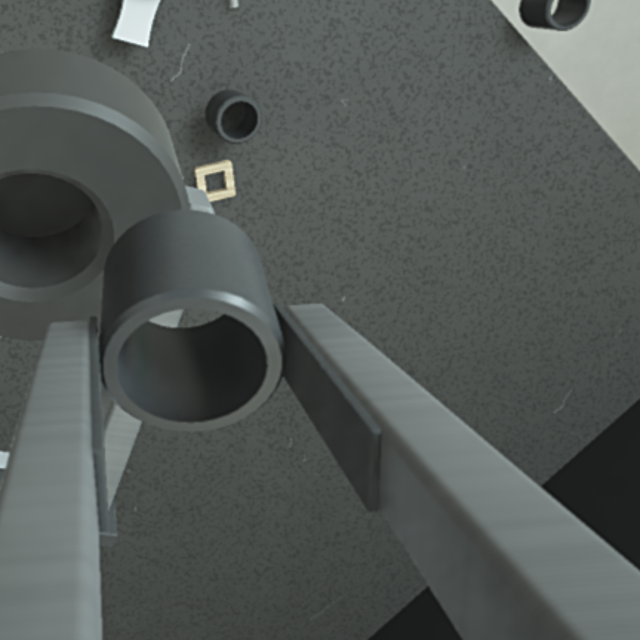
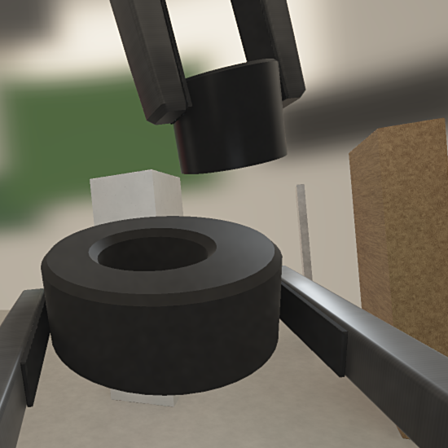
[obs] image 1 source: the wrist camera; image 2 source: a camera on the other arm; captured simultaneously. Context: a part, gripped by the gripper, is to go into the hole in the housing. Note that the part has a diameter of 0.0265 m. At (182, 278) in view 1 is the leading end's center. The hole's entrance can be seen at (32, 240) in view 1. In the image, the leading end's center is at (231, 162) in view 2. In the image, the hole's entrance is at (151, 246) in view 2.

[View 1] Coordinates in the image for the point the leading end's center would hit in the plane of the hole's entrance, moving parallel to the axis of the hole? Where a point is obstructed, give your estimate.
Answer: (167, 219)
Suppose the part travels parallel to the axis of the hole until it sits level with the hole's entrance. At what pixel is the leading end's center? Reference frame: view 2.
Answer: (231, 225)
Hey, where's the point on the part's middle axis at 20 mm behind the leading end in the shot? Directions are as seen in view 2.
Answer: (221, 83)
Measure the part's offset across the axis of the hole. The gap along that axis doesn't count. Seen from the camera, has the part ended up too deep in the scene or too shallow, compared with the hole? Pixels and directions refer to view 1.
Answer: Too shallow
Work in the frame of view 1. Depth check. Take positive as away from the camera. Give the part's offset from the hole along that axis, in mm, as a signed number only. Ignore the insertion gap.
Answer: -1.7
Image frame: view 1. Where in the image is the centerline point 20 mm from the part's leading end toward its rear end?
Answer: (190, 358)
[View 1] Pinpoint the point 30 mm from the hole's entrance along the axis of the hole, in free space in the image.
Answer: (28, 356)
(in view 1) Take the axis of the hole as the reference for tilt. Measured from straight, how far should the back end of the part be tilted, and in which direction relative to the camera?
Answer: 5.7°, away from the camera
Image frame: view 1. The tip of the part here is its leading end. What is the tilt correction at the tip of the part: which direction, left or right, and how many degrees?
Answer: Left, 5.3°
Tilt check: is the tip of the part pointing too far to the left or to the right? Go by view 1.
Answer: right
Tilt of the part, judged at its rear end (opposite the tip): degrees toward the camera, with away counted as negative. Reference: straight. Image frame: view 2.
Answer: -1.8°
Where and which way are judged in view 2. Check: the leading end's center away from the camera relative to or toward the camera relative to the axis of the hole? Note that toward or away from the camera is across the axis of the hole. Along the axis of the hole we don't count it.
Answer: away
